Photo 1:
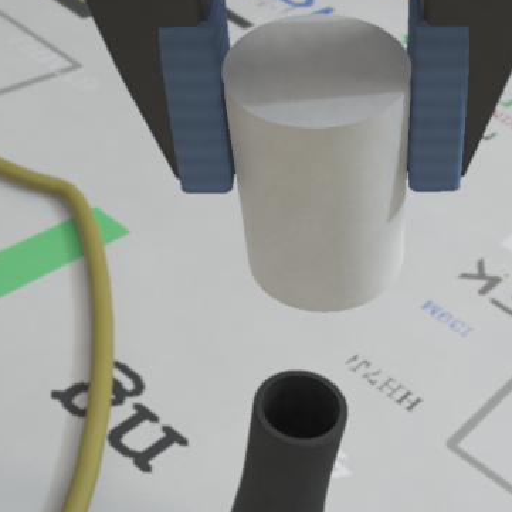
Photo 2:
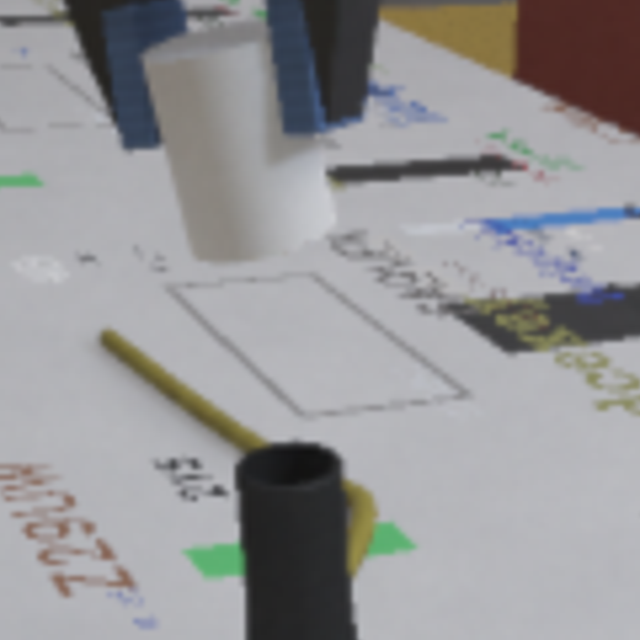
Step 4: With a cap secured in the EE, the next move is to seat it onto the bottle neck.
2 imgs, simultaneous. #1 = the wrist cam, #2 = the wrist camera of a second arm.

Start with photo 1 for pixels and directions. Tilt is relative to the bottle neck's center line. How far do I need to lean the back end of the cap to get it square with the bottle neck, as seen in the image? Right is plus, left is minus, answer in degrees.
10°
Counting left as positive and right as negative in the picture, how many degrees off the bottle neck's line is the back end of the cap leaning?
10°
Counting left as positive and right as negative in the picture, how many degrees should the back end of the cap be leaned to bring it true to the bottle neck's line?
-10°
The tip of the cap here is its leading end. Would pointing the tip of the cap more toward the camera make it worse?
No
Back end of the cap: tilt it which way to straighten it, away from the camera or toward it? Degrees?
Away from the camera, 2°
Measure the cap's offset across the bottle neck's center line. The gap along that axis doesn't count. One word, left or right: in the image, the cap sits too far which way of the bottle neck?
left
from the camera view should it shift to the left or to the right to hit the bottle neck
to the right
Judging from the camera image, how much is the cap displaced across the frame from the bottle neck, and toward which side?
1 mm toward the left
